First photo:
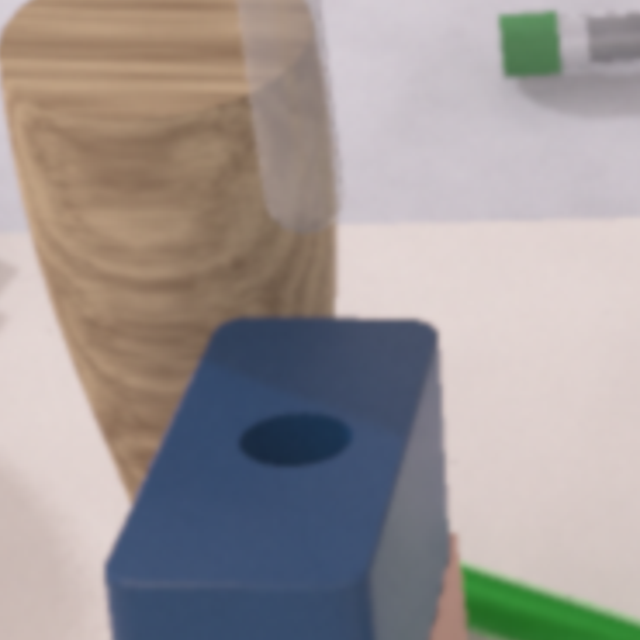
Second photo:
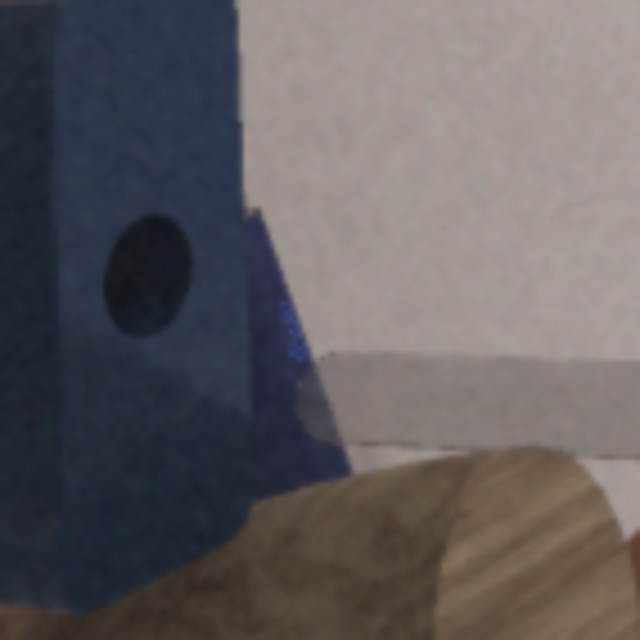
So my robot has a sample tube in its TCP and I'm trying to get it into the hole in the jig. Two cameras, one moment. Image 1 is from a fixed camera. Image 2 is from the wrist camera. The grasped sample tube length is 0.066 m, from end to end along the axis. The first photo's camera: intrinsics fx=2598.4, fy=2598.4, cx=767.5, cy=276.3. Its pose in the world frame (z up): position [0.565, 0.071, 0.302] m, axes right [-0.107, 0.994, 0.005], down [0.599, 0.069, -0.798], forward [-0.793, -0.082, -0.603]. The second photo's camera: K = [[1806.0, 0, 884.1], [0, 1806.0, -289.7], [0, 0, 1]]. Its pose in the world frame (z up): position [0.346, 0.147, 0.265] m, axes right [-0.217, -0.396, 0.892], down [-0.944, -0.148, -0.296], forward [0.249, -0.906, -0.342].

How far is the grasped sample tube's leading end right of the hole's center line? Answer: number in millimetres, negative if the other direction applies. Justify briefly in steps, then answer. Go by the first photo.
Tip at (309, 228), hole at (295, 439)
Gap along the axis ≈ 20.5 mm
Pushed straight in, it lands at (321, 392)
Its miss has a component of 28.8 px right
Scale that way ≈ 9.06 px/mm
Offset = 28.8 / 9.06 = 3.2 mm
So: 3.2

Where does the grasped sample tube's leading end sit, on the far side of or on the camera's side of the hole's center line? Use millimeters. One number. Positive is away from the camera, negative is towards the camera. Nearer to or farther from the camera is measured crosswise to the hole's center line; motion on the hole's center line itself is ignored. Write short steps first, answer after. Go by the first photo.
The first photo: tip at (309, 228), hole at (295, 439)
The second photo: tip at (305, 394), hole at (149, 275)
Let g be the gap along the axis, d the offset away from the first photo's camera, and s the offset to the right in the first photo
s ≈ 3.2 mm
In the first photo it looks 23.1 mm out along the axis: 0.88 g + 0.48 d = 23.1
In the second photo it looks 10.9 mm across the axis (down is positive): 0.9 d + 0.43 s = 10.9
Solving: g = 20.5 mm, d = 10.6 mm
So: 10.6

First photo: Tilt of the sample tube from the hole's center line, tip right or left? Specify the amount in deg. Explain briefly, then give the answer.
Tip at (309, 228)
20 mm back along its center line: (286, 58)
If it were straight, that would be at (296, 59)
The difference has a component of 10.1 px left
At about 9.45 px/mm, that's 10.1 / 9.45 = 1.1 mm
Its rear end leans asin(1.1 / 20) = 3° that way, so its tip points right
So: Right, 3°

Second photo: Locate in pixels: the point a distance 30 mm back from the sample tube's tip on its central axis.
(573, 407)

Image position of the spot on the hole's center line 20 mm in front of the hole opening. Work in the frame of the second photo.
(303, 279)

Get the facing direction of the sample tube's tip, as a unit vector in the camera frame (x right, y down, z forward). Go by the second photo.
[-0.95, 0.08, 0.32]

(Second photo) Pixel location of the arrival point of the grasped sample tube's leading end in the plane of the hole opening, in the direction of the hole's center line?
(145, 385)
